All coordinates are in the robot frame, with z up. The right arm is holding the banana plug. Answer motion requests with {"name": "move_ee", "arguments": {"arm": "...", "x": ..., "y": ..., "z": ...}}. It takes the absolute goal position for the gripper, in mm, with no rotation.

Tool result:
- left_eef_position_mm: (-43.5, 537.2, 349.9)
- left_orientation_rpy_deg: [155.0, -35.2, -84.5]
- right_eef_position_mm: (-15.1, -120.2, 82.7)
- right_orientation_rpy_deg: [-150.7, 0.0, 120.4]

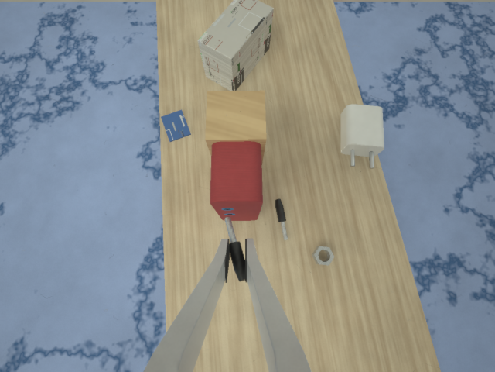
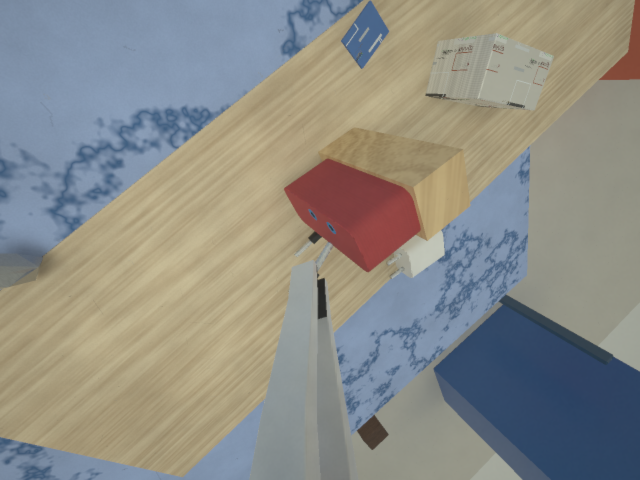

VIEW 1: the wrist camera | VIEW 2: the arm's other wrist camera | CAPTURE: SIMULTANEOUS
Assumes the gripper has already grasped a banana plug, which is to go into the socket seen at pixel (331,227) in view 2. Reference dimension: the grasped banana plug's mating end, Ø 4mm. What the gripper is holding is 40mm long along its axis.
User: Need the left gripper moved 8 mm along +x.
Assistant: {"name": "move_ee", "arguments": {"arm": "left", "x": -35.5, "y": 537.2, "z": 349.9}}
